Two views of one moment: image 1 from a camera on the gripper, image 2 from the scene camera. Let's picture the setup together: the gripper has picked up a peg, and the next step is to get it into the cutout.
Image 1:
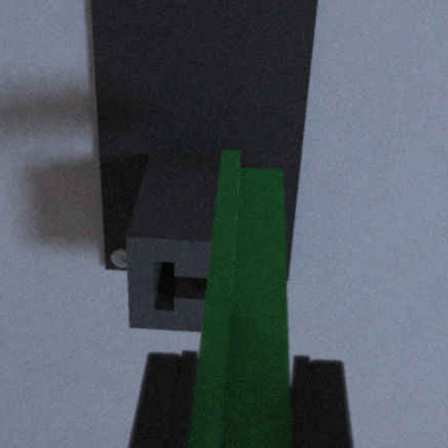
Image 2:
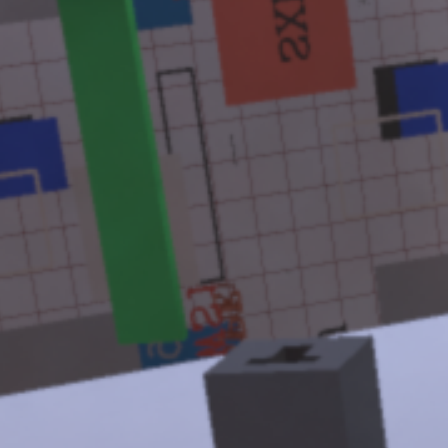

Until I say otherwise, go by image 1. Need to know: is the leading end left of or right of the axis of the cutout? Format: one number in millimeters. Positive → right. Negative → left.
13.0

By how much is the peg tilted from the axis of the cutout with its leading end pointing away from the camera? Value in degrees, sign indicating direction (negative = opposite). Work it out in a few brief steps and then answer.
If it were straight, the peg would be seen about 27° from end-on
It's seen about 27° from end-on
Its rear end leans 27 - 27 = 0°
So: 0

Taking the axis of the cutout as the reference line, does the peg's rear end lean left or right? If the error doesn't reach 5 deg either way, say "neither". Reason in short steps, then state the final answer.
Leading end at [251, 179]
50 mm back along its center line: [246, 312]
If it were straight, that would be at [245, 315]
The difference has a component of 1.2 px right
At about 5.89 px/mm, that's 1.2 / 5.89 = 0.2 mm
Its rear end leans asin(0.2 / 50) = 0° that way
So: neither

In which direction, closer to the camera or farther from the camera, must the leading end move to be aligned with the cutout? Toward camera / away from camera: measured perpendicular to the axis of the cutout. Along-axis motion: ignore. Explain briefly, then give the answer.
Image 1: leading end at [251, 179], cutout at [183, 287]
Image 2: leading end at [160, 335], cutout at [289, 354]
Let g be the gap along the axis, d the offset away from image 1's camera, and s the offset to the right in image 1
s ≈ 13.0 mm
In image 1 it looks -26.0 mm out along the axis: 0.58 g + 0.81 d - 0.05 s = -26.0
In image 2 it looks 6.7 mm out along the axis: 0.98 g - 0.08 d + 0.21 s = 6.7
Solving: g = 1.4 mm, d = -32.3 mm
So: Farther
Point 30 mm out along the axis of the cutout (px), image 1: [170, 367]
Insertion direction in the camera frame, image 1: [0.03, -0.58, 0.82]
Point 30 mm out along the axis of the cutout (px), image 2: [268, 201]
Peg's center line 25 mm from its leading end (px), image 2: [139, 212]
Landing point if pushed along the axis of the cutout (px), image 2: [161, 342]
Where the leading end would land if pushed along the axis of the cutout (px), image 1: [251, 176]

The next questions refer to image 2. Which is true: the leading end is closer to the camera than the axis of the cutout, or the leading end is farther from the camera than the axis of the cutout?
Farther

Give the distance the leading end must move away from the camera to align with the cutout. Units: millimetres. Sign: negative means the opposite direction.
-24.5

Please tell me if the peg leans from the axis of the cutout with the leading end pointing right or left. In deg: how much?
1 deg right
